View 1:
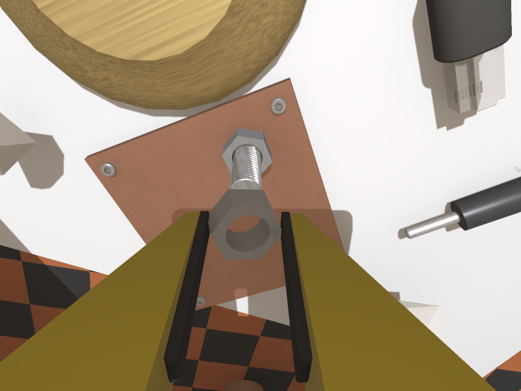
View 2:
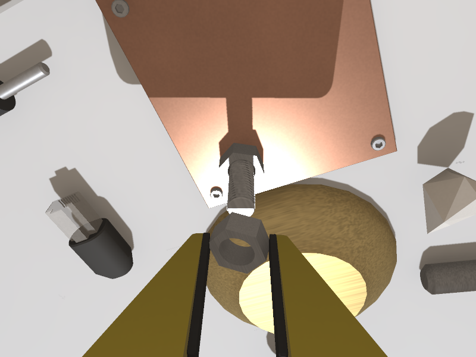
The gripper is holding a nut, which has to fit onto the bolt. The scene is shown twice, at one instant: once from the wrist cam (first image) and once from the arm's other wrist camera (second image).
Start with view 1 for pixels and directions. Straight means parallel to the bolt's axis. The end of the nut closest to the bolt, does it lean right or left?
It leans left.
